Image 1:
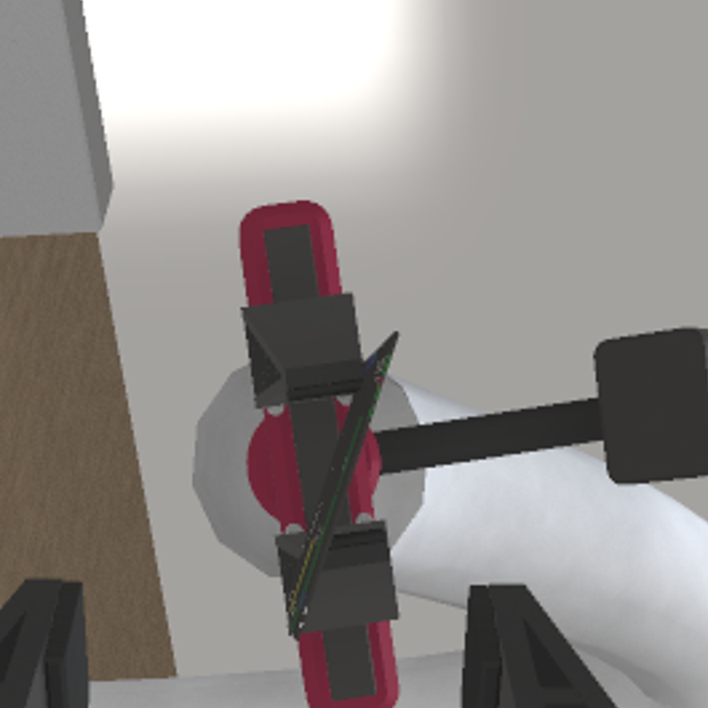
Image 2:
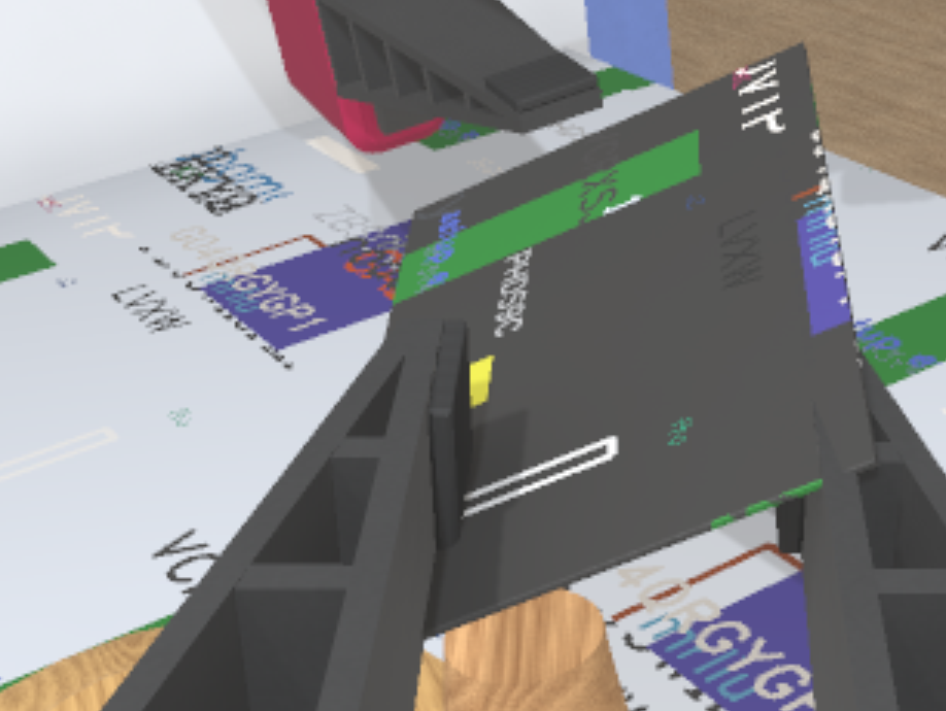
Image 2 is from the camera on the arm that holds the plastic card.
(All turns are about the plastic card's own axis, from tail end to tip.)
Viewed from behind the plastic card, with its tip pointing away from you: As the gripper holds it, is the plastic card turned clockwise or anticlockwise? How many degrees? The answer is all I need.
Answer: anticlockwise, 26°
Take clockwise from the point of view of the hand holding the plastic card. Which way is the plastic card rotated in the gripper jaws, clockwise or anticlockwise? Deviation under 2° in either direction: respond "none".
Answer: anticlockwise
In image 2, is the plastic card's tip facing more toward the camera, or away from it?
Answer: away
